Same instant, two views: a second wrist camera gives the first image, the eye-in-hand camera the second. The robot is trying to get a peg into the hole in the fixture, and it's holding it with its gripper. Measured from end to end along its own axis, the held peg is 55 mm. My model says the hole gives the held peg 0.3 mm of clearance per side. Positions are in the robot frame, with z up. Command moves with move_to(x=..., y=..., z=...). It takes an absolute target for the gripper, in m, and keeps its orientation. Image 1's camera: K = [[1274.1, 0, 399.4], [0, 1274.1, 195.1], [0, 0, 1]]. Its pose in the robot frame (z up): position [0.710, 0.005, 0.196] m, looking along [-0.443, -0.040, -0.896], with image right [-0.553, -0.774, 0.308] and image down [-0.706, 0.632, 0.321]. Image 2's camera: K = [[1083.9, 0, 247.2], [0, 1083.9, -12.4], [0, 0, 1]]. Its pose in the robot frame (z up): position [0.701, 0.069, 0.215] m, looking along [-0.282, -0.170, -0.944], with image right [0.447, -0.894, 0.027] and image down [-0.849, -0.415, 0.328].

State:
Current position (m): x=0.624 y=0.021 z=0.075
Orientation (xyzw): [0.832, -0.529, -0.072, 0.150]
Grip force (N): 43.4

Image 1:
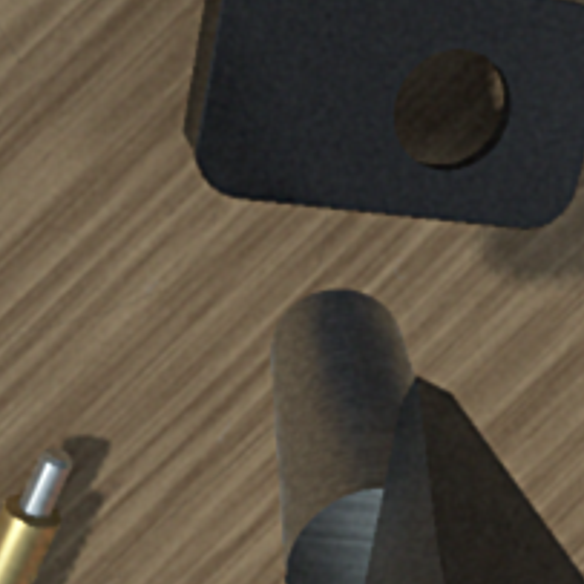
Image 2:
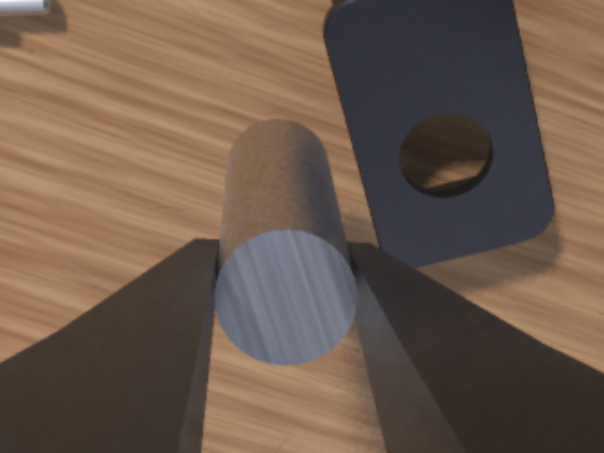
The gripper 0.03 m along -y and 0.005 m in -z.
move_to(x=0.624, y=-0.009, z=0.070)

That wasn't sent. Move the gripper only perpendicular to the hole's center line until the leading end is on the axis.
move_to(x=0.632, y=-0.014, z=0.075)
